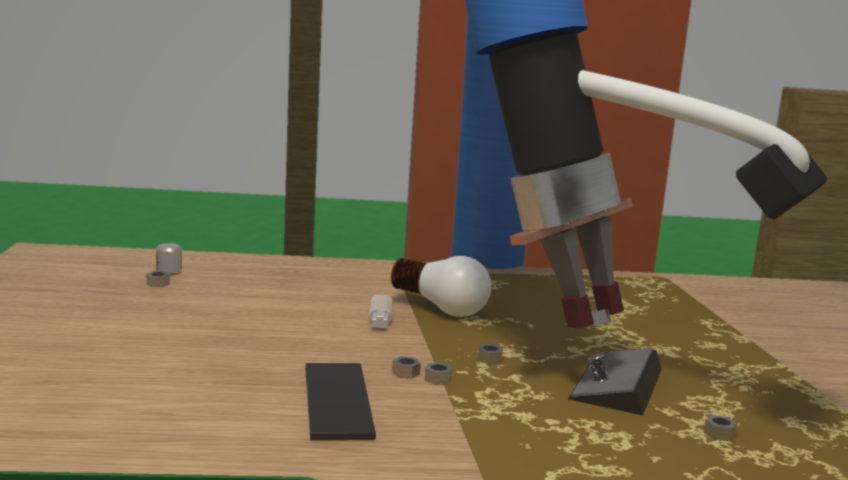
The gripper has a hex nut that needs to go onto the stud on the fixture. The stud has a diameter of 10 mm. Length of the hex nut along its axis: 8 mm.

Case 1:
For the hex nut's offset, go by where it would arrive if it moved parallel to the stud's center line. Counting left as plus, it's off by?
-5.2 mm
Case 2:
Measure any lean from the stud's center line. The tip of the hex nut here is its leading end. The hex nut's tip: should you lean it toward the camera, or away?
away
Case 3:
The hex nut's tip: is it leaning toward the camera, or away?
toward
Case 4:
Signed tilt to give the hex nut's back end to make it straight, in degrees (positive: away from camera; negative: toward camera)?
-15°
